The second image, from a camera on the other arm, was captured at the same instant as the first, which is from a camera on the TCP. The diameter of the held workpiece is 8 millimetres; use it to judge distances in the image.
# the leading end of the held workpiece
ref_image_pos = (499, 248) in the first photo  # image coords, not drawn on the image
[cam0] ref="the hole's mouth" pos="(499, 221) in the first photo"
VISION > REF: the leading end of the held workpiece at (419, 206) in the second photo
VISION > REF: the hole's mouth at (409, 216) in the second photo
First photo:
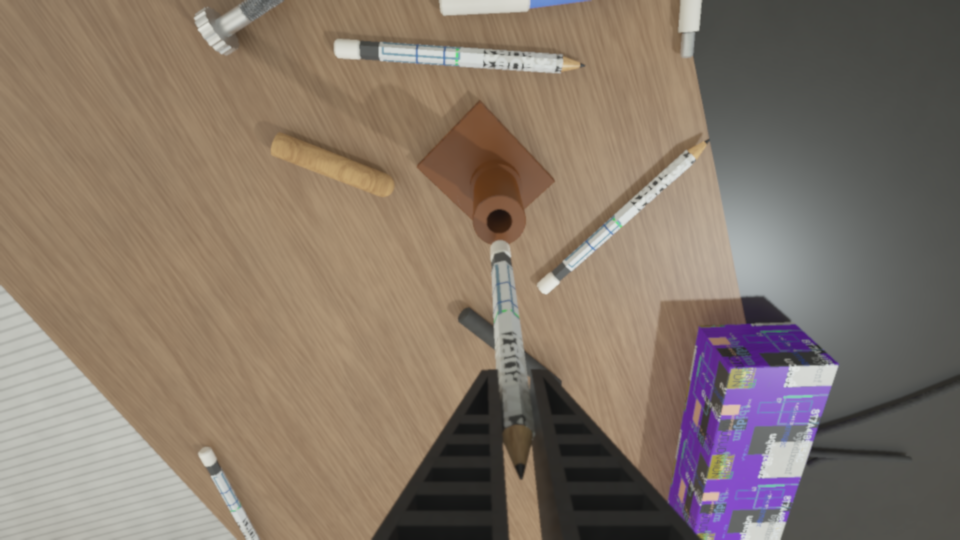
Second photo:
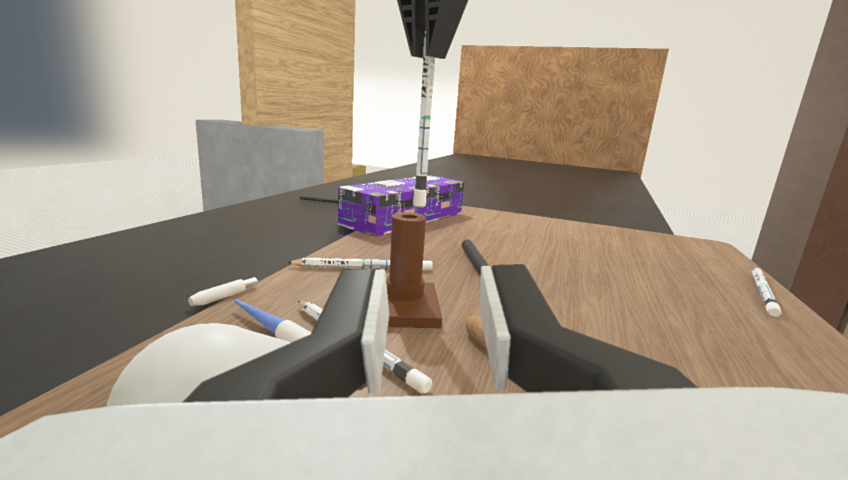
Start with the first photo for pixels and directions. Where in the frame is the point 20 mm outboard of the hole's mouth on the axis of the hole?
(501, 239)

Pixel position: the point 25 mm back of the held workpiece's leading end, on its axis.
(502, 275)

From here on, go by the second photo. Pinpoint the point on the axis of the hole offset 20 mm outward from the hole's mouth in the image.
(410, 185)

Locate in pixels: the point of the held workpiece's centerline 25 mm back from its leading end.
(421, 168)

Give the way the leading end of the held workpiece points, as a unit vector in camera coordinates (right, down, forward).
[-0.07, 0.95, 0.30]

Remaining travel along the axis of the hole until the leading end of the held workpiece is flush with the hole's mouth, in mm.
5.5 mm

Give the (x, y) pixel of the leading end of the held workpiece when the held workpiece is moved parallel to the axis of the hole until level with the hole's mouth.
(418, 214)

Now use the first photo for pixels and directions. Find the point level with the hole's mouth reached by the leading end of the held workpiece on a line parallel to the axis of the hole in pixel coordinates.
(499, 243)

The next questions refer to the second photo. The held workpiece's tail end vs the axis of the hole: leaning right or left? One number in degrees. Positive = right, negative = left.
0

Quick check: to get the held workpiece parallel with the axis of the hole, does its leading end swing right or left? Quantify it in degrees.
0 degrees

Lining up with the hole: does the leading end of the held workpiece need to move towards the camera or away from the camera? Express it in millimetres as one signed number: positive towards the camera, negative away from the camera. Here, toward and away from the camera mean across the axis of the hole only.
7.5

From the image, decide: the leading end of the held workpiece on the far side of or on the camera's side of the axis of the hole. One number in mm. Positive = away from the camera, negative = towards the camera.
7.5

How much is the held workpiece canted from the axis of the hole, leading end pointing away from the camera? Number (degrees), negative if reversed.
0
